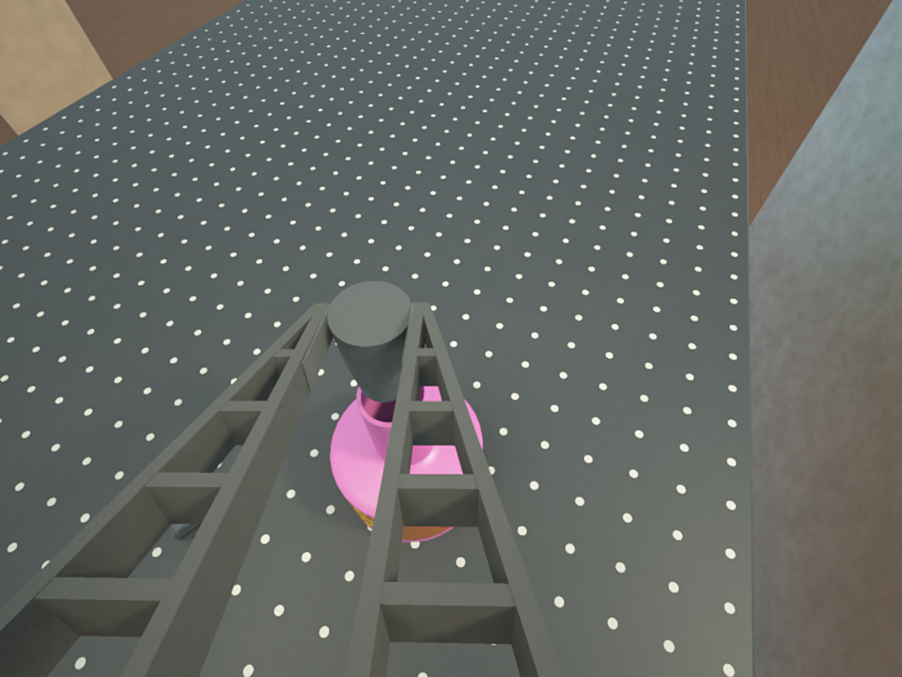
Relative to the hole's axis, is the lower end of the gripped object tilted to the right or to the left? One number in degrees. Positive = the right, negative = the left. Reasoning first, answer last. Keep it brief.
Lower end at [385, 379]
30 mm back along its center line: [373, 329]
If it were straight, that would be at [370, 329]
The difference has a component of 3.5 px to the right
At about 3.3 px/mm, that's 3.5 / 3.3 = 1.1 mm
Its rear end leans asin(1.1 / 30) = 2° that way, so its lower end points to the left
Final answer: -2

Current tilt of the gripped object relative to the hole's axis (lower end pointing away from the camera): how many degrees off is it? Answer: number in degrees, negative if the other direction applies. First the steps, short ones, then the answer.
Lower end at [385, 379]
30 mm back along its center line: [373, 329]
If it were straight, that would be at [370, 329]
The difference has a component of 0.9 px nearer to the camera
At about 2.54 px/mm, that's 0.9 / 2.54 = 0.4 mm
Its rear end leans asin(0.4 / 30) = 1° that way, so its lower end points further from the camera
Final answer: 1
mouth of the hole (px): [392, 393]
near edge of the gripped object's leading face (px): [391, 401]
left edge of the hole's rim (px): [361, 402]
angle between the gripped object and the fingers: 72 deg
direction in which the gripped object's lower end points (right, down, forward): [0.00, 0.59, 0.81]
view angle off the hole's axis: 31 deg
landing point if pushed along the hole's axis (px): [388, 392]
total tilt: 2 deg
